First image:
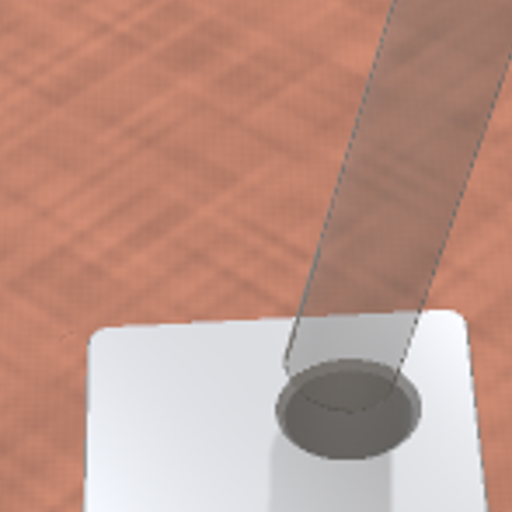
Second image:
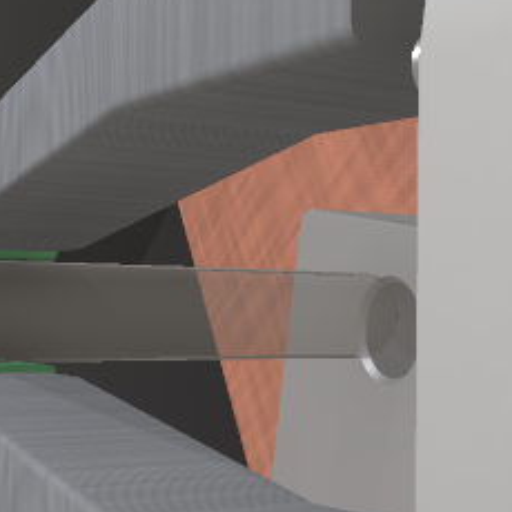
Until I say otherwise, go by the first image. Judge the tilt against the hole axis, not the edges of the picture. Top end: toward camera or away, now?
away
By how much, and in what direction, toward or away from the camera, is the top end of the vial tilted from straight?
2° away from the camera
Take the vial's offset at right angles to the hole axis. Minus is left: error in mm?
-1.4 mm
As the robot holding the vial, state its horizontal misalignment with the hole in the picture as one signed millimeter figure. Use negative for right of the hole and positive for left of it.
+1.4 mm
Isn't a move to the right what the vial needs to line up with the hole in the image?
Yes
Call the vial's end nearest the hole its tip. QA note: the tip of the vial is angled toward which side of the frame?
Left
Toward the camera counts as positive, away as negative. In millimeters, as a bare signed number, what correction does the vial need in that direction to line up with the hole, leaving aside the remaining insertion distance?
2.4
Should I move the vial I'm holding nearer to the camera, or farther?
I should move it nearer.
